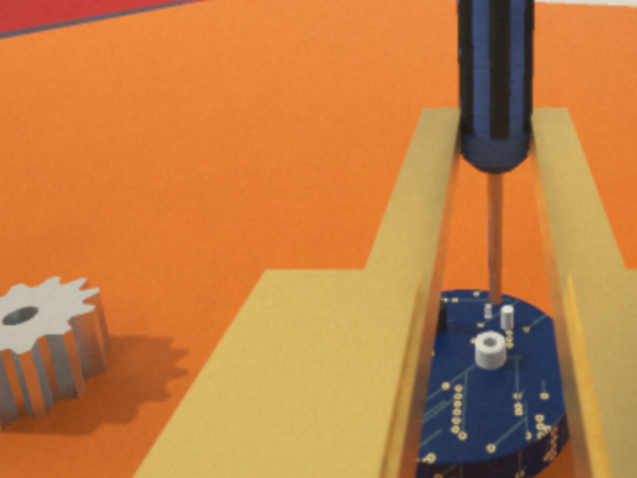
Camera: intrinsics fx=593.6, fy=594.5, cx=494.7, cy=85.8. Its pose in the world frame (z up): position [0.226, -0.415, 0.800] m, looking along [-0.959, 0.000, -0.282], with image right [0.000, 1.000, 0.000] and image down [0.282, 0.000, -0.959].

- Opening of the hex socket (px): (490, 341)
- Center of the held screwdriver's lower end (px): (495, 301)
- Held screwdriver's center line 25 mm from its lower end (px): (495, 212)
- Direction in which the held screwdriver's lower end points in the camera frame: [0.00, 0.96, 0.28]
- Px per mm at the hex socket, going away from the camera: 2.6
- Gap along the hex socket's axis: 14.4 mm
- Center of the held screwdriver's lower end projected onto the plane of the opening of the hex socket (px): (495, 348)
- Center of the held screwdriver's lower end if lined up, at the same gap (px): (490, 294)

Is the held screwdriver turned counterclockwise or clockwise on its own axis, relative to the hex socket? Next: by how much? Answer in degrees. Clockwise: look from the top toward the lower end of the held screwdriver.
Unclear from this view: probably between 28° clockwise and 15° counterclockwise. A closer look or another angle would help.

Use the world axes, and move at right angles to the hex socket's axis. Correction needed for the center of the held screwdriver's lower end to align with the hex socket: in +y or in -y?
-y

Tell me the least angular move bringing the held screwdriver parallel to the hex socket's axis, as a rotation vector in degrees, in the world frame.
[0, 0, 0]

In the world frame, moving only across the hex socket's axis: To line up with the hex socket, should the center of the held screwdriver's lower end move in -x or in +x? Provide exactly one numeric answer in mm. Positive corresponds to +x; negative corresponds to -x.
-2.9

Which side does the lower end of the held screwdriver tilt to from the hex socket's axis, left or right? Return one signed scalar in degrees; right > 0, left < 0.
0

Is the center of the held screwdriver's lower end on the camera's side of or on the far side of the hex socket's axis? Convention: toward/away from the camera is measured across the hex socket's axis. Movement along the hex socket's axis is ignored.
Camera's side

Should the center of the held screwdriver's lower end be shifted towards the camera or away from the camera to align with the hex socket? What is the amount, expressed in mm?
2.9 mm away
